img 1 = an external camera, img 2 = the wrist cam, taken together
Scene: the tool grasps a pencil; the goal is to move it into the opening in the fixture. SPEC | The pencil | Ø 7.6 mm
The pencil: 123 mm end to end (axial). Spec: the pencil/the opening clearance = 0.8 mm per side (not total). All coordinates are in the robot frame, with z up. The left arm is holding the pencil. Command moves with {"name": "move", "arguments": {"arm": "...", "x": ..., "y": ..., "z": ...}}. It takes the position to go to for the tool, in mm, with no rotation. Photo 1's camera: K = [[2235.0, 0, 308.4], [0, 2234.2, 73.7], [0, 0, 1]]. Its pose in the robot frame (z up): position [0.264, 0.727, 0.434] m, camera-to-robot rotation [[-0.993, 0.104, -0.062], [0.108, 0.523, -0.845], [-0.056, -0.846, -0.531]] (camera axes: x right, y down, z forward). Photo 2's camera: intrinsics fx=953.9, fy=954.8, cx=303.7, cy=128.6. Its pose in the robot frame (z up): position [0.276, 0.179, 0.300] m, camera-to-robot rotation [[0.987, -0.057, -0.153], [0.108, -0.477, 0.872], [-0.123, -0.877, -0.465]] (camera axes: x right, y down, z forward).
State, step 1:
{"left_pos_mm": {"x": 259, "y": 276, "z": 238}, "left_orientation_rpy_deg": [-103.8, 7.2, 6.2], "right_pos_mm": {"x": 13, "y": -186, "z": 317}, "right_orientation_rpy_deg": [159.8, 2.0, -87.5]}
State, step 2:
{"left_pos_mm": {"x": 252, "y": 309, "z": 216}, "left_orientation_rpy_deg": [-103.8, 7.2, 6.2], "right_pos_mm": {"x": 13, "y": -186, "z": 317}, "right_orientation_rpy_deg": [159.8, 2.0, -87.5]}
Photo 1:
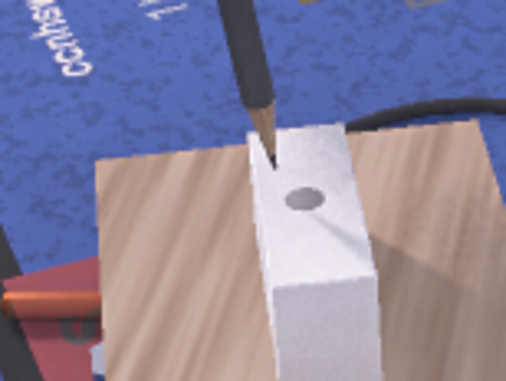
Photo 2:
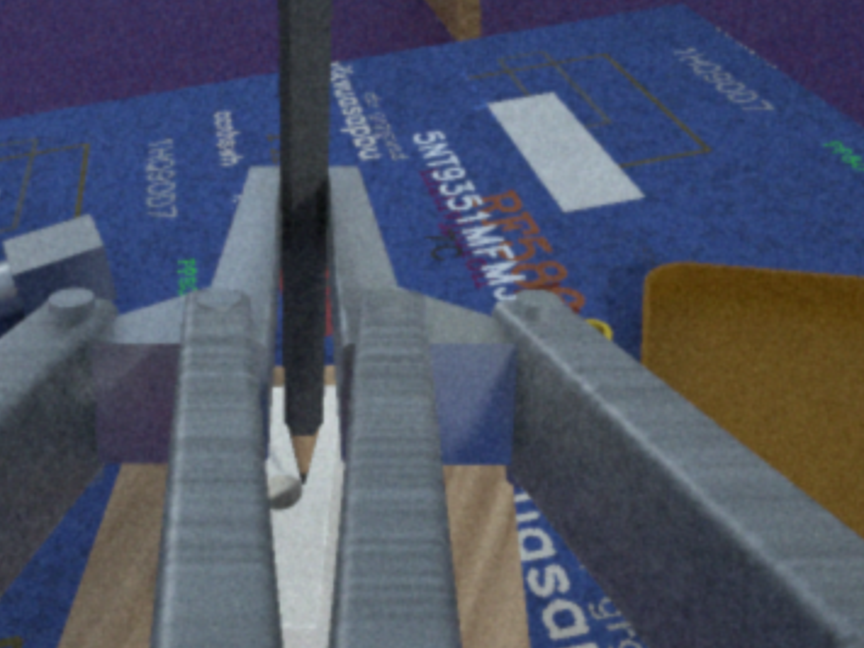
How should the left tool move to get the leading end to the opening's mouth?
{"name": "move", "arguments": {"arm": "left", "x": 246, "y": 312, "z": 209}}

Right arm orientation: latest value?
[159.8, 2.0, -87.5]
